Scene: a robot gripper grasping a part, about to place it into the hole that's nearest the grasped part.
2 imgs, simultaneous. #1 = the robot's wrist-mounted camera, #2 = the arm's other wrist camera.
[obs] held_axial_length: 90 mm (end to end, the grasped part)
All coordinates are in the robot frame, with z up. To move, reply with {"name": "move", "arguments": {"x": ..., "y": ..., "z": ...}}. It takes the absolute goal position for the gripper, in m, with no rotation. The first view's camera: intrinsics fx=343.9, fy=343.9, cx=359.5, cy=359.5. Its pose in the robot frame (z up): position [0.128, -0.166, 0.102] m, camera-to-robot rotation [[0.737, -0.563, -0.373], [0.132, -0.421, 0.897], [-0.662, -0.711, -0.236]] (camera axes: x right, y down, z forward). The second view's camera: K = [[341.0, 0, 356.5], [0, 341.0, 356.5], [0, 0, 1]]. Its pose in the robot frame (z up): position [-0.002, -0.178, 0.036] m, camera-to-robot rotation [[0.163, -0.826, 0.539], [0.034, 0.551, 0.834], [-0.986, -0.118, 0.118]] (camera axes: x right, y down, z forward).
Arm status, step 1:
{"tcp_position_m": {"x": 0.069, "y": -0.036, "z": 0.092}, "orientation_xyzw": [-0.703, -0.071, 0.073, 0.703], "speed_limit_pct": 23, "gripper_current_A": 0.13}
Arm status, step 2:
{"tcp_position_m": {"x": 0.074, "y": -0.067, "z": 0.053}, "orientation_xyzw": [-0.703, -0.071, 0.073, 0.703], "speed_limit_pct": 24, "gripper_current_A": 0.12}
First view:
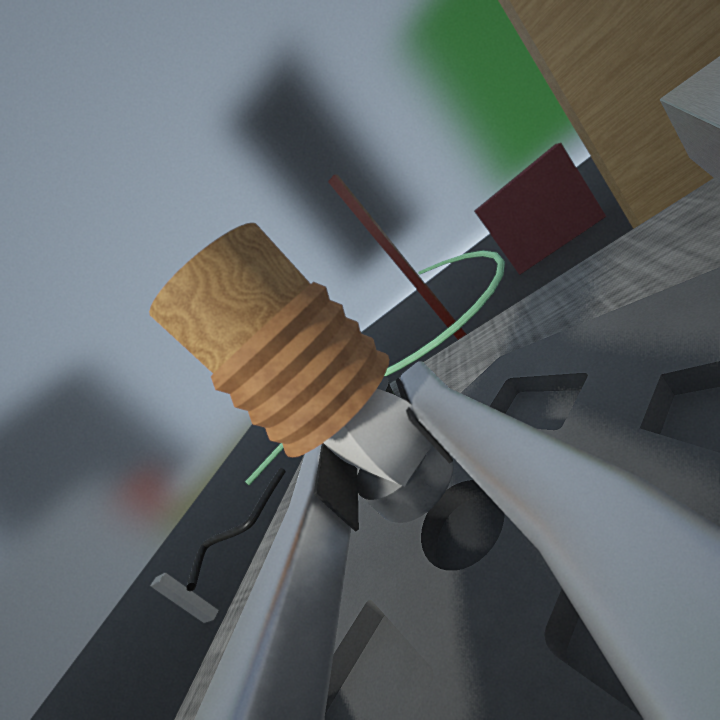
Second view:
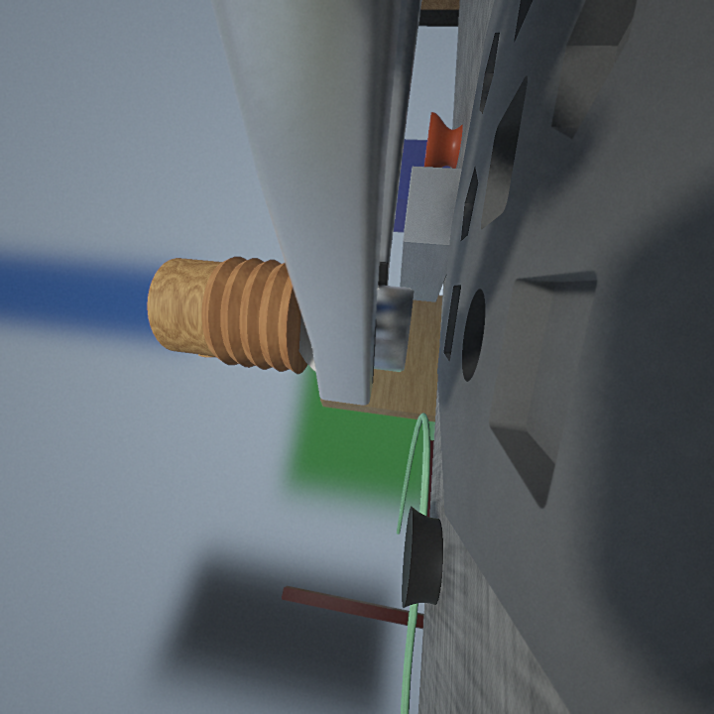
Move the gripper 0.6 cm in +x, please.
{"name": "move", "arguments": {"x": 0.080, "y": -0.067, "z": 0.053}}

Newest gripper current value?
0.12 A

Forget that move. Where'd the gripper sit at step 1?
{"x": 0.069, "y": -0.036, "z": 0.092}
